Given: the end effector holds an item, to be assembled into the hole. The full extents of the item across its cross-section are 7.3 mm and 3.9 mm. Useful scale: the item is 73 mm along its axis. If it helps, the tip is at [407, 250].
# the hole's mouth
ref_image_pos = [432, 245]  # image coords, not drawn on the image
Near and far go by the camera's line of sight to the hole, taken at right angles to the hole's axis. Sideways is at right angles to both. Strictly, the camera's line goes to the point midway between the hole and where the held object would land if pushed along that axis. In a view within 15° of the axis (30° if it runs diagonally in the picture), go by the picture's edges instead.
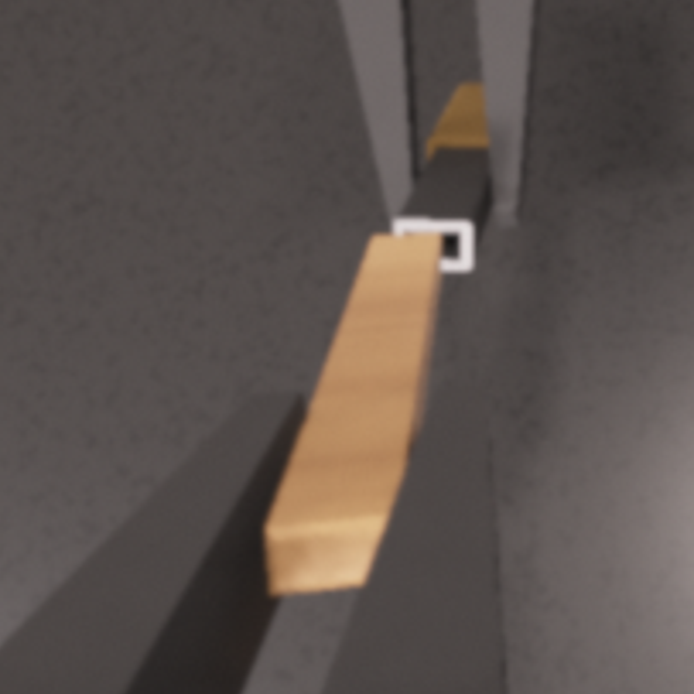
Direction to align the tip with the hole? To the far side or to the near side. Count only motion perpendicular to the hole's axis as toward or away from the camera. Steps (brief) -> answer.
Tip at [407, 250], hole at [432, 245]
Gap along the axis ≈ 27.7 mm
Pushed straight in, it lands at [448, 168]
Its miss has a component of 76.9 px to the near side
Scale that way ≈ 7.02 px/mm
Offset = 76.9 / 7.02 = 11.0 mm
Answer: Far side
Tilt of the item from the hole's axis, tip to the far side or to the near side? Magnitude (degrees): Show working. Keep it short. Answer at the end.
If it were straight, the item would be seen about 25° from end-on
It's seen about 14° from end-on
Its tail end leans 25 - 14 = 11° to the near side, so its tip points to the far side
Answer: Far side, 11°
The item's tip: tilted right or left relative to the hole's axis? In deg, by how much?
Left, 3°
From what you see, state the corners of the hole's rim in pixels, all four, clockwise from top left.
[404, 229], [461, 231], [461, 261], [404, 259]
